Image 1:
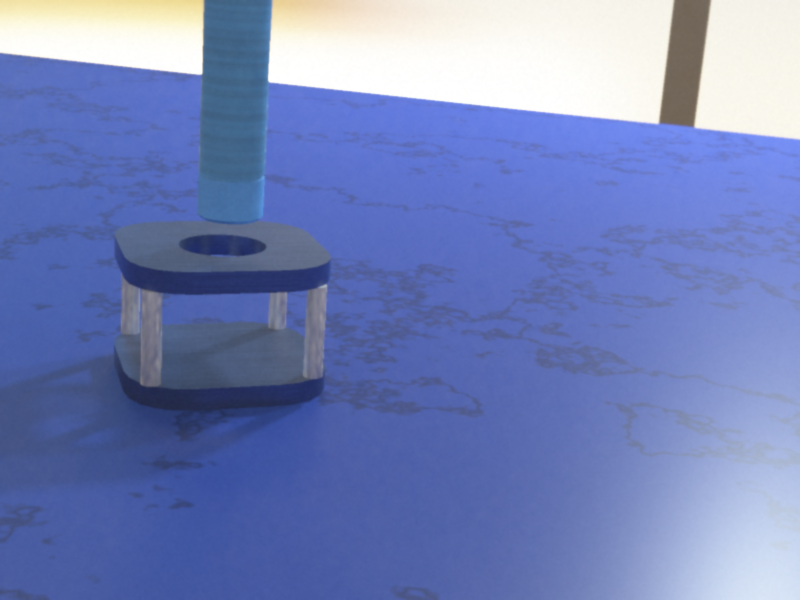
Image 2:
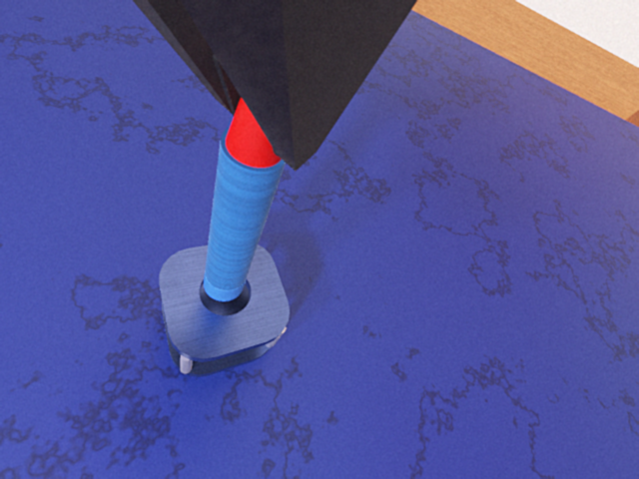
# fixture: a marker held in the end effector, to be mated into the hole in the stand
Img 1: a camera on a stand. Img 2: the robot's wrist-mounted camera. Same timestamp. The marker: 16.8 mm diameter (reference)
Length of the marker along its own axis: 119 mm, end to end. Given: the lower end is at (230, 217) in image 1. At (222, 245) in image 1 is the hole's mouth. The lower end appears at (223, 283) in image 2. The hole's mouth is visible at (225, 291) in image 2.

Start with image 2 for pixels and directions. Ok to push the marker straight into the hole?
Yes. It's lined up and straight, so slide it straight in.
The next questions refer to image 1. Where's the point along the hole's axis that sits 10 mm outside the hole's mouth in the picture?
(223, 207)
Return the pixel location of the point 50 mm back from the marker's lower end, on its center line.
(237, 20)
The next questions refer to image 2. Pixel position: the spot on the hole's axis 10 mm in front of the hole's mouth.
(228, 282)
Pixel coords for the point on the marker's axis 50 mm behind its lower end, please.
(239, 216)
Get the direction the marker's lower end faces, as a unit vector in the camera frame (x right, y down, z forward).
[-0.31, 0.53, 0.79]
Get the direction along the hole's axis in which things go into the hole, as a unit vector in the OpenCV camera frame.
[-0.32, 0.52, 0.79]
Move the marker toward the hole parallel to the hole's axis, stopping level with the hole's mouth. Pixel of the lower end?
(222, 290)
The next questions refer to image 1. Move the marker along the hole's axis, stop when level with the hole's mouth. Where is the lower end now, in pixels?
(229, 245)
